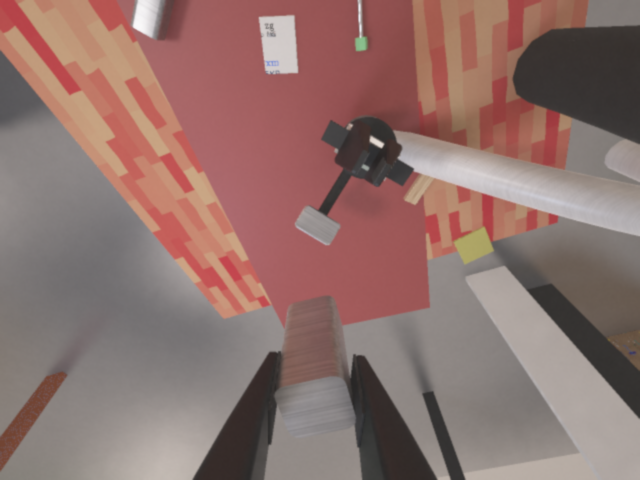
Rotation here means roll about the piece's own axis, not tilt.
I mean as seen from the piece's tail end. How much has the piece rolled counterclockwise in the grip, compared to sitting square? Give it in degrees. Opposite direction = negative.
18
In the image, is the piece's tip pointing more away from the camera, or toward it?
away
